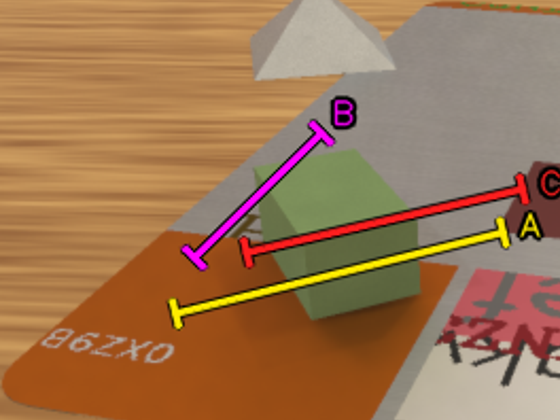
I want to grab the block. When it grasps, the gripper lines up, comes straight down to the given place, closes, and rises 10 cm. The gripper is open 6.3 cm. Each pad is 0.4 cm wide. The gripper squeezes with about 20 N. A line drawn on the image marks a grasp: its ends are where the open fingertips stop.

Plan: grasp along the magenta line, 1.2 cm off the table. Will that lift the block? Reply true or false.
false
